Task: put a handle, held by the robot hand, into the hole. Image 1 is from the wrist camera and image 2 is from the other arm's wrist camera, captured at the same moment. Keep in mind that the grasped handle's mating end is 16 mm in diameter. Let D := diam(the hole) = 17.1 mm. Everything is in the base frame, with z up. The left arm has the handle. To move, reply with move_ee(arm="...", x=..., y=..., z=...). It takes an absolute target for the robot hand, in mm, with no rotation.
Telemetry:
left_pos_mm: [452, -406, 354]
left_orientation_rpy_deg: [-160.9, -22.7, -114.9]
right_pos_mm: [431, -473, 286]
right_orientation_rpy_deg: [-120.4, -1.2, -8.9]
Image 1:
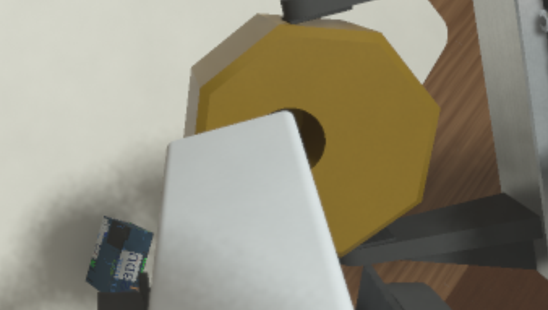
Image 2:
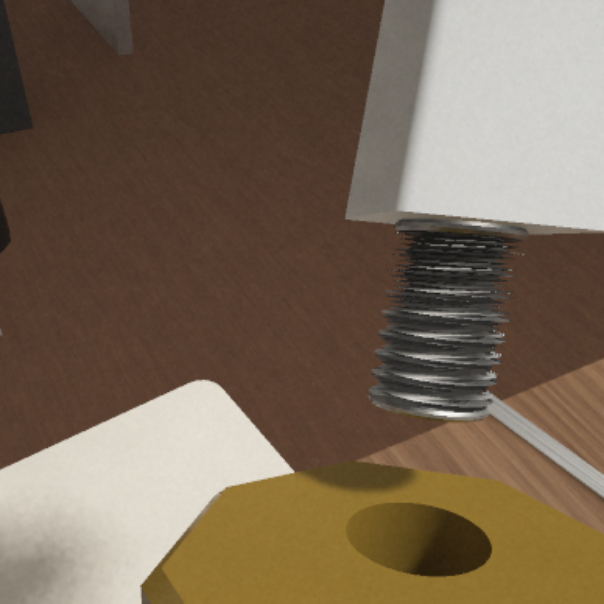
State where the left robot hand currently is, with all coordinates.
[452, -406, 354]
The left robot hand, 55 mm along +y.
move_ee(arm="left", x=452, y=-351, z=354)
